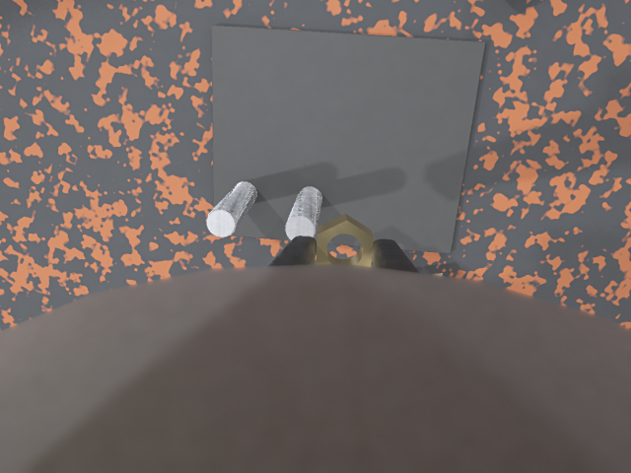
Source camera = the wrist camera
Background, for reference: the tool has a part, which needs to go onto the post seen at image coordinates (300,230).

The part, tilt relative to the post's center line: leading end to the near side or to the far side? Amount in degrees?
Far side, 4°

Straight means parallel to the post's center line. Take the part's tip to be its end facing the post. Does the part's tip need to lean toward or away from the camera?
It needs to lean toward the camera.

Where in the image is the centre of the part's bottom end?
(343, 242)

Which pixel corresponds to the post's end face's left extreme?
(285, 227)

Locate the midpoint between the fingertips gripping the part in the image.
(344, 248)

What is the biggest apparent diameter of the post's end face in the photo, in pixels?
30 px

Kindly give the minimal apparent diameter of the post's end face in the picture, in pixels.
28 px

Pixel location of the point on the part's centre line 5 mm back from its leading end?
(344, 247)

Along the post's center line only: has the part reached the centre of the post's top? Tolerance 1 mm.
No

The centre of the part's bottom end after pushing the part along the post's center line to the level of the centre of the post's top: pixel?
(343, 233)
